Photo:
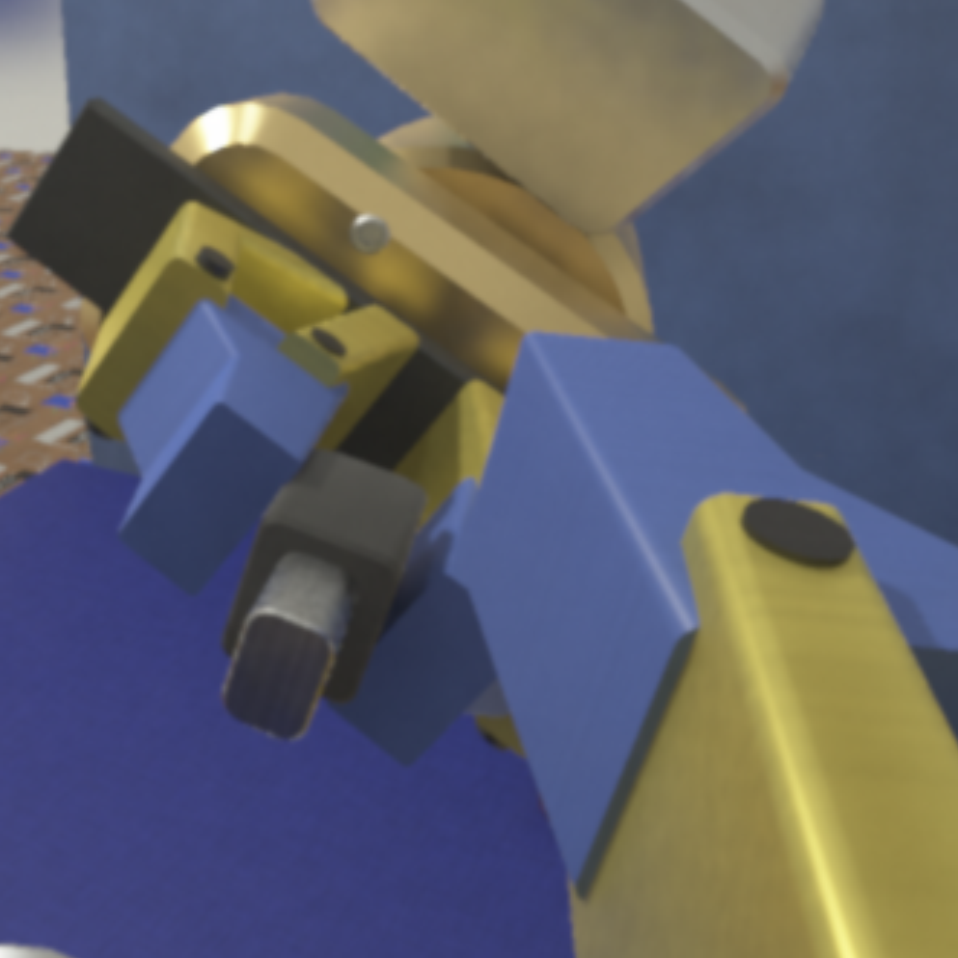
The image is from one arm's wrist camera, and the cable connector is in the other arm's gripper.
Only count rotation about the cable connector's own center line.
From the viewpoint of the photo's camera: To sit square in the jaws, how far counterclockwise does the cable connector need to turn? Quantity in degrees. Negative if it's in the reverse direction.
-18
